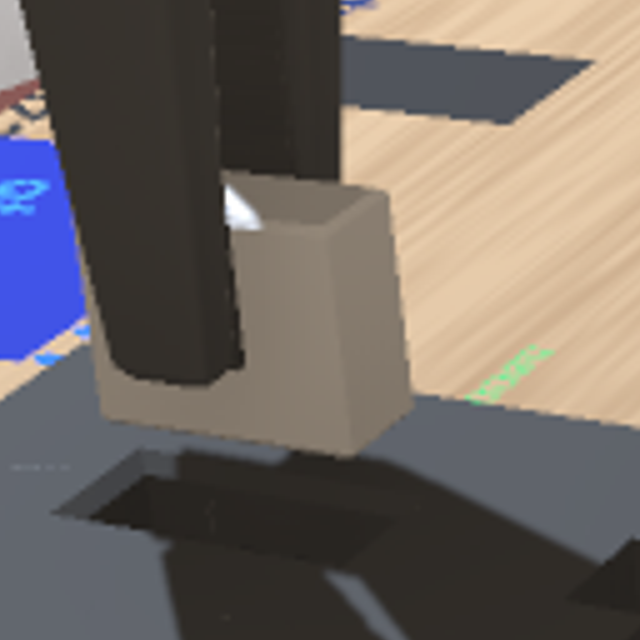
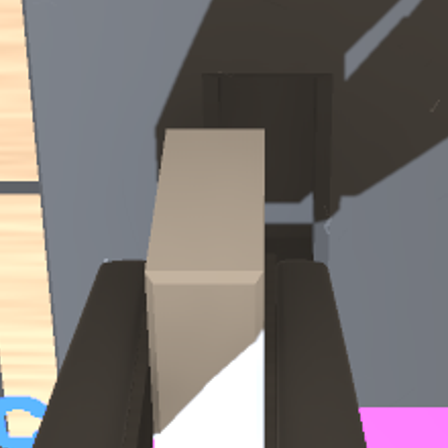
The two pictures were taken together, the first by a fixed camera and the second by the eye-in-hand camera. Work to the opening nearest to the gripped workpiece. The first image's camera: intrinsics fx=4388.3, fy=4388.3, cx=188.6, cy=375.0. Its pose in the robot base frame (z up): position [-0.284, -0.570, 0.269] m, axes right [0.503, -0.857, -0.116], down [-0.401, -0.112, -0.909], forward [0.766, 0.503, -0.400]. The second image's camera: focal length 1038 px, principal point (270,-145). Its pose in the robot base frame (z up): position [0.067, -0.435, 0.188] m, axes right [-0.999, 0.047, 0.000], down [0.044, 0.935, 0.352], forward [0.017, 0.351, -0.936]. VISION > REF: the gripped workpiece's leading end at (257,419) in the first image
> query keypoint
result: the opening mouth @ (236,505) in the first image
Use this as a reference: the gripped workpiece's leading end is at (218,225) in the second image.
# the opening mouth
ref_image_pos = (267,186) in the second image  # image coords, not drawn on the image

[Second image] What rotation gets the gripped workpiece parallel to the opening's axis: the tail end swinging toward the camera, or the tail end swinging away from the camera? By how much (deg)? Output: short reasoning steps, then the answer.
Leading end at (218,225)
20 mm back along its center line: (210,344)
If it were straight, that would be at (209,343)
The difference has a component of 1.7 px away from the camera
At about 6.64 px/mm, that's 1.7 / 6.64 = 0.3 mm
Its tail end leans asin(0.3 / 20) = 1° that way, so its leading end points toward the camera
=> 1 deg toward
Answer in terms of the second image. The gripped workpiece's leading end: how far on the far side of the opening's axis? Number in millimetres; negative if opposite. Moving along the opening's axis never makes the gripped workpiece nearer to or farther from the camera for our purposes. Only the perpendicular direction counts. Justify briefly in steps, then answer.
The second image: leading end at (218,225), opening at (267,186)
The first image: leading end at (257,419), opening at (236,505)
Let g be the gap along the axis, d the offset away from the second image's camera, and s the offset to the right in the second image
s ≈ -6.6 mm
In the second image it looks 4.9 mm out along the axis: 0.62 g + 0.78 d + 0.03 s = 4.9
In the first image it looks 8.8 mm out along the axis: 0.9 g + 0.26 d - 0.34 s = 8.8
Solving: g = 7.0 mm, d = 1.0 mm
=> 1.0
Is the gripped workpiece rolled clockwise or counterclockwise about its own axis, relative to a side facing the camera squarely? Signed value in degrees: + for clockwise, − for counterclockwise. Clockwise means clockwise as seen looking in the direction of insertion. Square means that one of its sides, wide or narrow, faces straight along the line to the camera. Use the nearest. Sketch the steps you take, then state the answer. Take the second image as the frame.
Across its leading end, its midline runs from (177,225) to (258,224)
Square to the camera, that would run from (177,222) to (258,227)
So it's rolled about 4° counterclockwise
=> -4
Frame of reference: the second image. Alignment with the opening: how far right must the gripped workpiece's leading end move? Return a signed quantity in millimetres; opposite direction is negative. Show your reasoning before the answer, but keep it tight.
Leading end at (218,225), opening at (267,186)
Gap along the axis ≈ 7.1 mm
Pushed straight in, it lands at (220,190)
Its miss has a component of 46.9 px left
Scale that way ≈ 7.13 px/mm
Offset = 46.9 / 7.13 = 6.6 mm
=> 6.6
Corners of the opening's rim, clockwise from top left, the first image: (75,509), (144,457), (401,501), (335,556)
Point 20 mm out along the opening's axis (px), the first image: (215,334)
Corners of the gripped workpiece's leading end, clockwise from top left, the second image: (174,130), (257,130), (258,311), (181,312)
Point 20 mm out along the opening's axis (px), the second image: (267,293)
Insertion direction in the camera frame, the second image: [0.00, -0.35, 0.94]
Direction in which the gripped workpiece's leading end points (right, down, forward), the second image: [0.00, -0.36, 0.93]
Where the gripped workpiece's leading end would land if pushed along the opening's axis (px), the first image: (264,479)
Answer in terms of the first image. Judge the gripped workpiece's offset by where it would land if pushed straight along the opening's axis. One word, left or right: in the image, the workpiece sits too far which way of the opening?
right
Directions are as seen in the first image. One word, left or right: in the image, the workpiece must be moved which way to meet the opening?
left
